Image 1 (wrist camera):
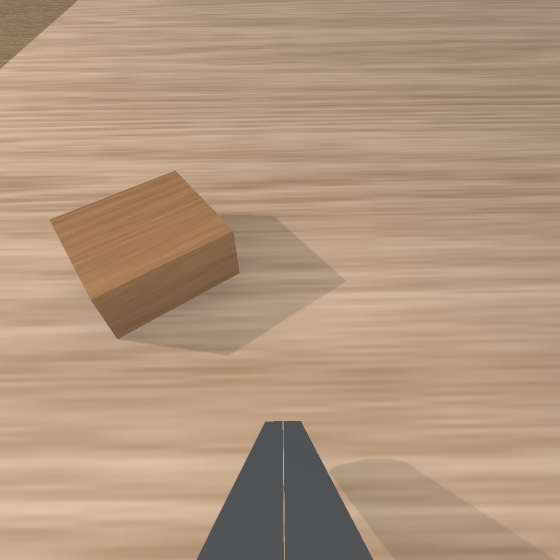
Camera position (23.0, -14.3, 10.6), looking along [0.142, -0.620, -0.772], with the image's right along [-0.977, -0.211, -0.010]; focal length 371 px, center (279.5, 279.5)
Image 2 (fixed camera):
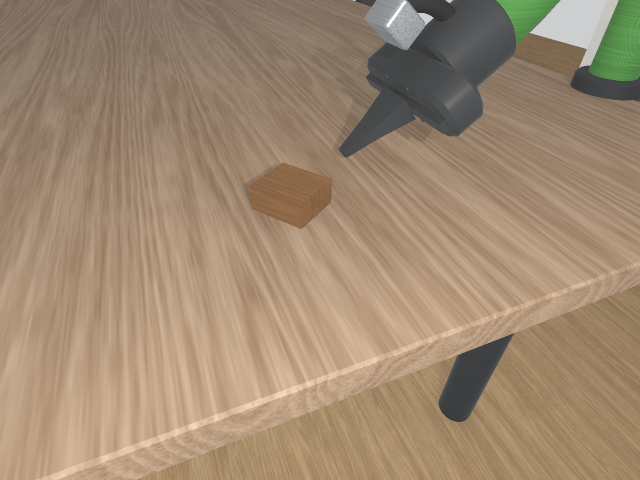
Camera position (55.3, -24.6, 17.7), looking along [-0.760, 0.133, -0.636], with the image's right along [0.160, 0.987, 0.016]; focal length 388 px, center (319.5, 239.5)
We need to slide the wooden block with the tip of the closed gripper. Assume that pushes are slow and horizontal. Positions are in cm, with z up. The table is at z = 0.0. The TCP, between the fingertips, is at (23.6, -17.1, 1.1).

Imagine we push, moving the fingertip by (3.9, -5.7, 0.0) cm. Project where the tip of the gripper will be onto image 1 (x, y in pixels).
(209, 246)

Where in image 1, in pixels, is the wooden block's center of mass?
(148, 247)

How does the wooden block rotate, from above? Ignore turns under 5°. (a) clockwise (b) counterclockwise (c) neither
b
